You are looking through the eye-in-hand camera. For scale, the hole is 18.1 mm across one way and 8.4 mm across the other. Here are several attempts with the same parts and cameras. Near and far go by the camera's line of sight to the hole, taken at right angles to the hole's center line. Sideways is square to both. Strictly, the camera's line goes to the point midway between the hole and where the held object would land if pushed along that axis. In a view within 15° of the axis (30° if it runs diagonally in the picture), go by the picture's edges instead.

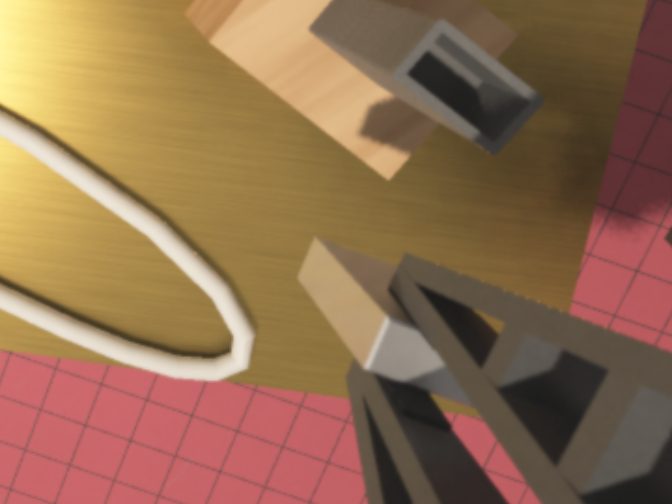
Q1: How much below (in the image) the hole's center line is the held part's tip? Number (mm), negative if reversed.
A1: 29.9
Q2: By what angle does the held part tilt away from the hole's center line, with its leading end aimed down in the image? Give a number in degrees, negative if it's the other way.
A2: 3.2
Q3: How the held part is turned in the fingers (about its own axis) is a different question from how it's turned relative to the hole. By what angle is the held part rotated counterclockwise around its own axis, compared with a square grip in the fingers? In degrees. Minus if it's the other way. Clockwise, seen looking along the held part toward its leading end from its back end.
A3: 0.0
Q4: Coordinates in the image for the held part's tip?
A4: (354, 274)
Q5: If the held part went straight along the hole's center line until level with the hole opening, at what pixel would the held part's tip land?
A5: (348, 265)

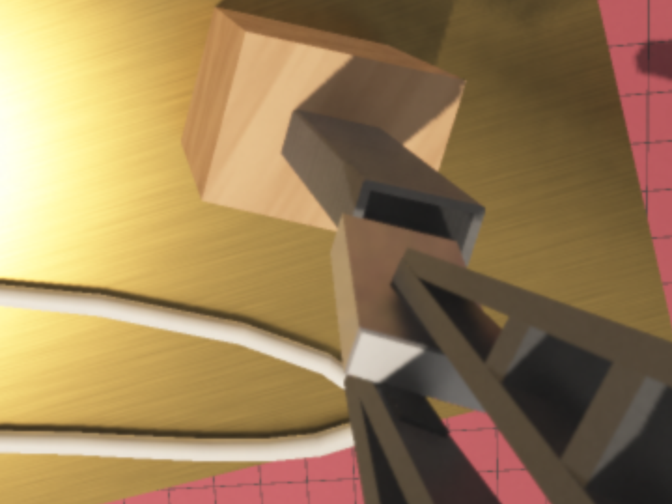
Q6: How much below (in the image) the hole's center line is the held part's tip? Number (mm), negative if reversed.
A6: -1.2
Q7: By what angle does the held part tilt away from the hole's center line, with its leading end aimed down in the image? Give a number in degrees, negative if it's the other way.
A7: -9.3
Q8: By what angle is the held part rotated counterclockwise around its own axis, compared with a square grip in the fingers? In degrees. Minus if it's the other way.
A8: 10.1
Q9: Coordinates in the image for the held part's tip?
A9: (391, 245)
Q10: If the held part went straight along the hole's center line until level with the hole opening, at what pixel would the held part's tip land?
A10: (366, 216)

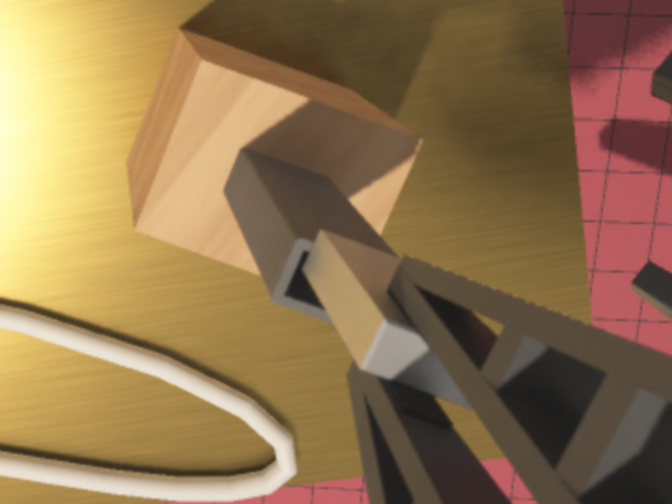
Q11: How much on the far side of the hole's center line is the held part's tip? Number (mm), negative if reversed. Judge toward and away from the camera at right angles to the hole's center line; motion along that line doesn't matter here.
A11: -2.4
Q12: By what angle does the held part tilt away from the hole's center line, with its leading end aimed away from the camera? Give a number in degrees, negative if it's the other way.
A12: 0.0
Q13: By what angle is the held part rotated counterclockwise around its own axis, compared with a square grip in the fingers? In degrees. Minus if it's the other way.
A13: 0.0
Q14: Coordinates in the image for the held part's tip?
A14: (360, 266)
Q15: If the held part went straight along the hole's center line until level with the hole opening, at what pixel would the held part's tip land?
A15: (360, 266)

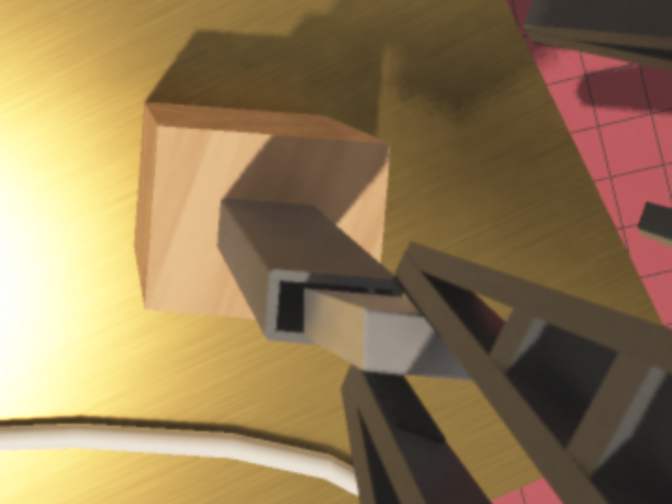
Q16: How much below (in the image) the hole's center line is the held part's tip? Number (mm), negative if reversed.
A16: 0.3
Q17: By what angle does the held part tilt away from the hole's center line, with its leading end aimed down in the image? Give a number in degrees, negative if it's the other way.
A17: 14.5
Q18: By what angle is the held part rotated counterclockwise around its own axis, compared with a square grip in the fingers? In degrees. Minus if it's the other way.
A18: 17.7
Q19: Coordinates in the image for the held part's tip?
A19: (357, 317)
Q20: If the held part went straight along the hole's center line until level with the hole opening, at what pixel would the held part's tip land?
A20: (353, 312)
